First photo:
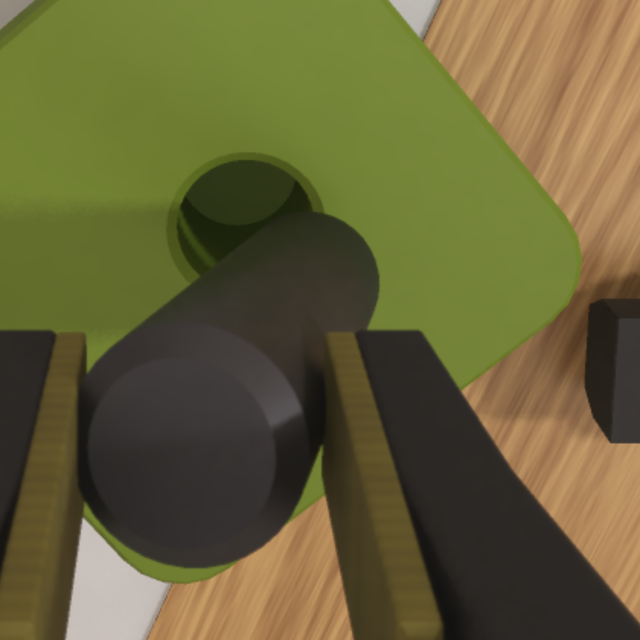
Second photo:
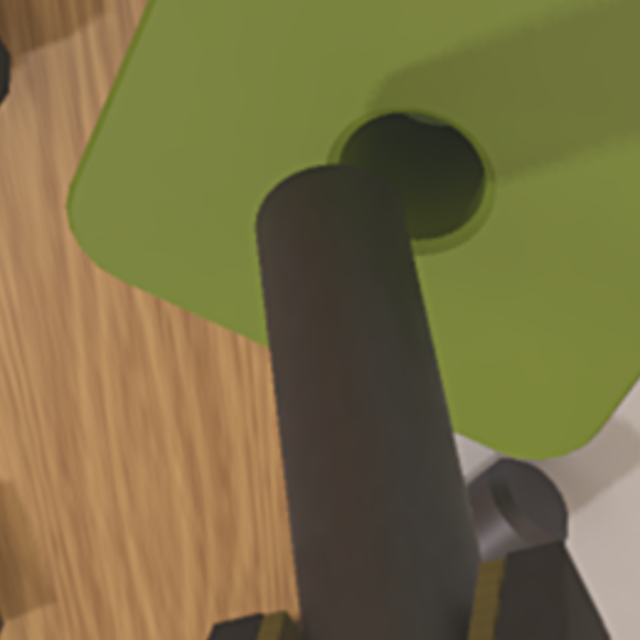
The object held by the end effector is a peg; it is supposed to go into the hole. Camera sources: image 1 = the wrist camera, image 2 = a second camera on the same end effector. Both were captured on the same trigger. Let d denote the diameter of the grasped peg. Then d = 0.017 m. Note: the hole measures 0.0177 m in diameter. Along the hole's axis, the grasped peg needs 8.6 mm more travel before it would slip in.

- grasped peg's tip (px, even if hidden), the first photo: (310, 279)
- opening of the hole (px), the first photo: (246, 229)
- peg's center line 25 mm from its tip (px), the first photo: (282, 316)
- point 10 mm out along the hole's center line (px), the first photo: (250, 255)
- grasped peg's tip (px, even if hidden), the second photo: (328, 215)
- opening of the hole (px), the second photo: (410, 183)
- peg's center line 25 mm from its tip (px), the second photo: (353, 359)
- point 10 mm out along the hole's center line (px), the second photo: (399, 228)
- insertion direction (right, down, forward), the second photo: [0.05, -0.62, 0.79]
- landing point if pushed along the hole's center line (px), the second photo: (341, 176)
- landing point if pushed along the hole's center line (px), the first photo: (304, 256)
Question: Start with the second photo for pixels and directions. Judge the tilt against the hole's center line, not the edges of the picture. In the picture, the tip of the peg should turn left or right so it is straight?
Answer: right
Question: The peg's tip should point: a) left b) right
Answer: b
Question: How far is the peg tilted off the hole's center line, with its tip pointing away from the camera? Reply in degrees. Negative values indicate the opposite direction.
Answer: -1
